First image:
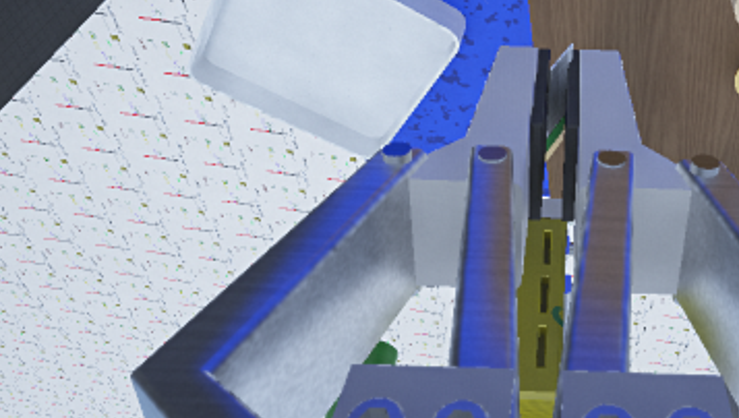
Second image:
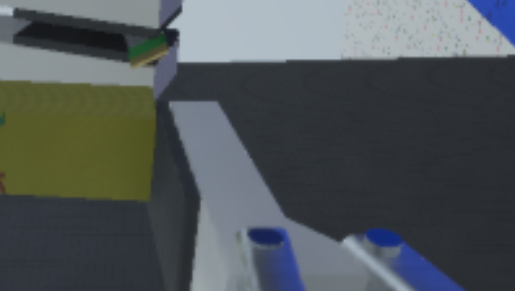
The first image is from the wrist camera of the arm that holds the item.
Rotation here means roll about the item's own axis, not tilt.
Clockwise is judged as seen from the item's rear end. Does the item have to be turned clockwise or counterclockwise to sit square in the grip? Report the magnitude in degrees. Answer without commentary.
28° counterclockwise
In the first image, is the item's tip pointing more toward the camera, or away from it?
Away
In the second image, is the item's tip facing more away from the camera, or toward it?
Toward
